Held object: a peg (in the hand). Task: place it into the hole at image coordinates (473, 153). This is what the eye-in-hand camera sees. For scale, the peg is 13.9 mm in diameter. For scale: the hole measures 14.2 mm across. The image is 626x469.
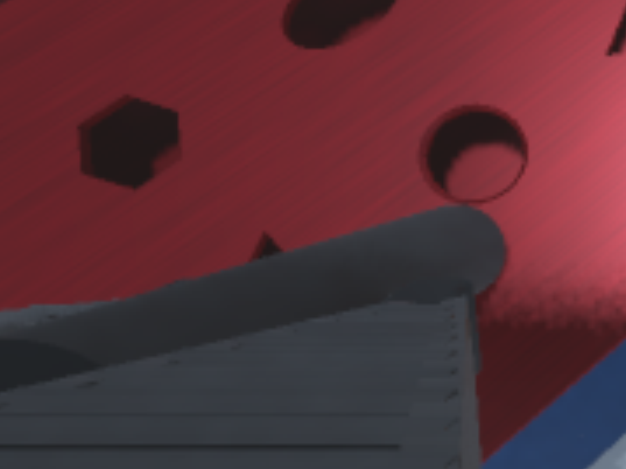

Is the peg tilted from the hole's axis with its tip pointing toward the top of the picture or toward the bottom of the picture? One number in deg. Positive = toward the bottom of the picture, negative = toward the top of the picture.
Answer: -10
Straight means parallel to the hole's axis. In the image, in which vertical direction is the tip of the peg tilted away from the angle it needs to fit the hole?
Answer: Up
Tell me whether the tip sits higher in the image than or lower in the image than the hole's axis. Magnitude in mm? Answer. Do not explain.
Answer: 14.6 mm lower
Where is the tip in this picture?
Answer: (455, 251)
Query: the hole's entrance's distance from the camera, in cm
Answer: 14.0 cm
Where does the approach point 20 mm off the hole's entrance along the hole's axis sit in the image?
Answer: (431, 132)
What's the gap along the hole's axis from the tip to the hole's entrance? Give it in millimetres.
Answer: 4.7 mm
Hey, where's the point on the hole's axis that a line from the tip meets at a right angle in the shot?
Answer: (465, 149)
